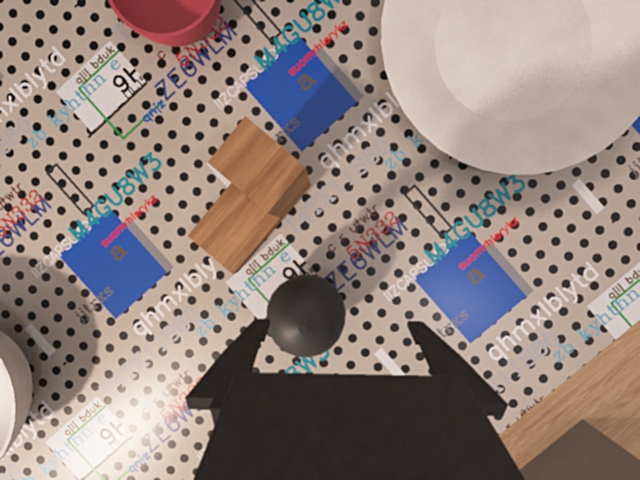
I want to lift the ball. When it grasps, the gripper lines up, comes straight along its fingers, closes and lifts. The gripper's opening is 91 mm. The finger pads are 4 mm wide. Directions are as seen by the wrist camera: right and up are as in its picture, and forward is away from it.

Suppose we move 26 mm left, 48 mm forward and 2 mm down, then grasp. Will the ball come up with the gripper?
Yes

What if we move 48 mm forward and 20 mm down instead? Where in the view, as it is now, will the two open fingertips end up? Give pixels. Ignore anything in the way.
(281, 325) and (387, 326)

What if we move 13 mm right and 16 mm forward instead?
(292, 313) and (417, 315)

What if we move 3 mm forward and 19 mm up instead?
(271, 291) and (405, 293)

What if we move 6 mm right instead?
(278, 320) and (415, 322)
